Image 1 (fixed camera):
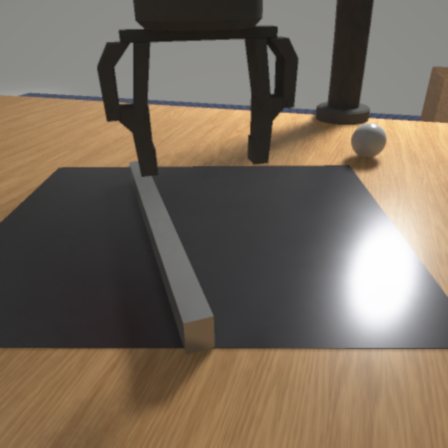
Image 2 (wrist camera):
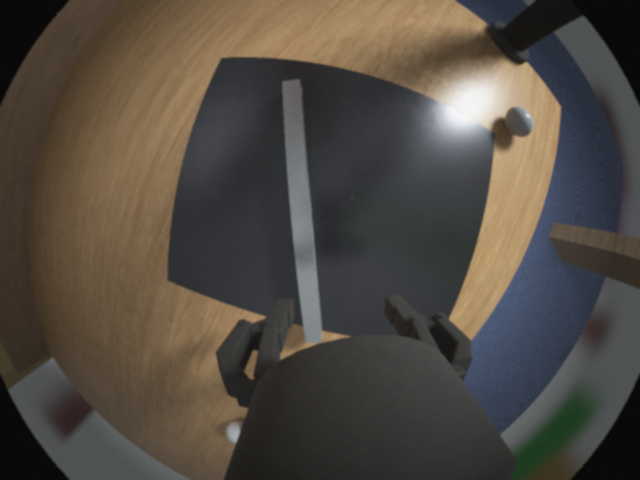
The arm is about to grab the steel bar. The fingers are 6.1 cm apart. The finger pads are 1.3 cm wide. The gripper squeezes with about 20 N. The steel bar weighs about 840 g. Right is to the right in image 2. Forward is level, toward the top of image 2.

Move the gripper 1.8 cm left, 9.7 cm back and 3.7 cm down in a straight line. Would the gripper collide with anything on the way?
No
